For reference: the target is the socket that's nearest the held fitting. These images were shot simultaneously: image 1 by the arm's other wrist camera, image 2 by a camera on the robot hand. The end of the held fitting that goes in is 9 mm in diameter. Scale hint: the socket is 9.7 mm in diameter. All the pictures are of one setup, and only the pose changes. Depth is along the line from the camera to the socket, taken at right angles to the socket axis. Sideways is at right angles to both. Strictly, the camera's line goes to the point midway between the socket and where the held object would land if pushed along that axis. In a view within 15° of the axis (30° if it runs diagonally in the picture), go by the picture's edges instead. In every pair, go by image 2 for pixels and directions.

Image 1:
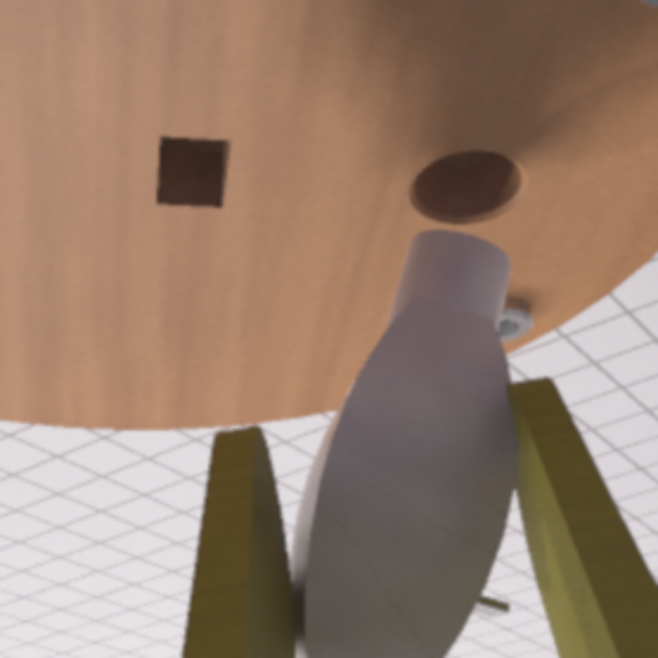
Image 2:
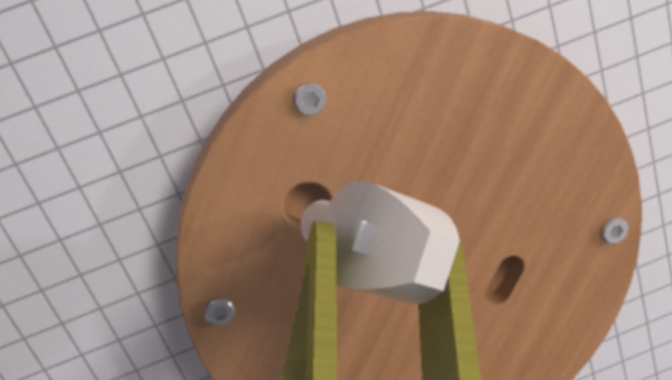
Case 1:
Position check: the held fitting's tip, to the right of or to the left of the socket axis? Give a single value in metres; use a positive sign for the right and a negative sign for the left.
+0.001
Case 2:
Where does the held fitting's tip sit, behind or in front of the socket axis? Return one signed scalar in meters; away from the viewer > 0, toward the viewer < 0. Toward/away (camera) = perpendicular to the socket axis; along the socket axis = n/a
+0.001
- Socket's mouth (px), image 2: [308, 206]
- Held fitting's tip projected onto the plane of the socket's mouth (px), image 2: [314, 210]
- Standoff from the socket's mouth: 0.007 m

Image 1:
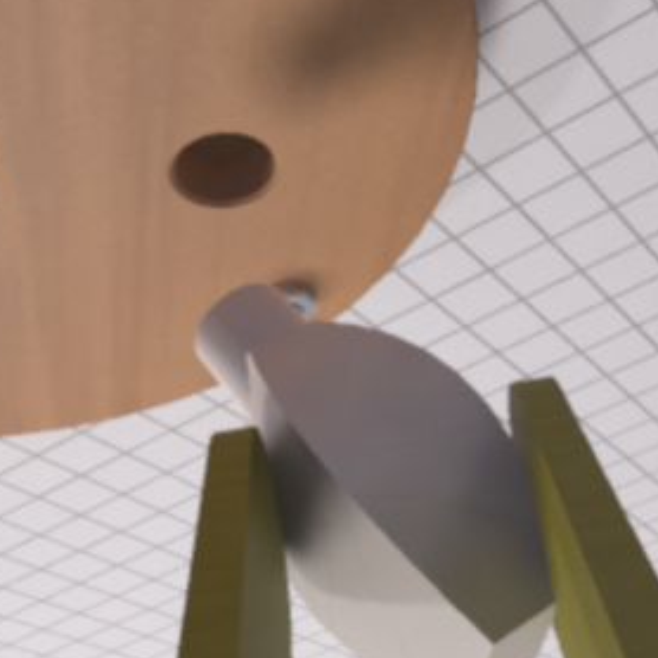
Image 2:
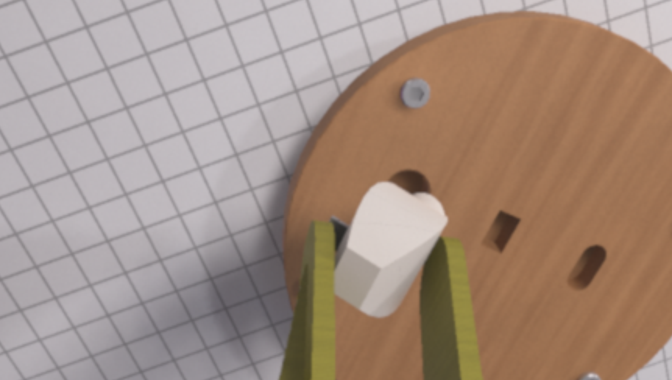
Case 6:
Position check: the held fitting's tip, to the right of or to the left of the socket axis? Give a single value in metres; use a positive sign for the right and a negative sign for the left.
+0.001
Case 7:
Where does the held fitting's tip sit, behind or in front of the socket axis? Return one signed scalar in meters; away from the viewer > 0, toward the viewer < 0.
-0.001
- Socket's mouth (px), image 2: [406, 192]
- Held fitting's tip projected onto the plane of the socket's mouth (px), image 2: [408, 186]
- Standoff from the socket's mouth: 0.016 m
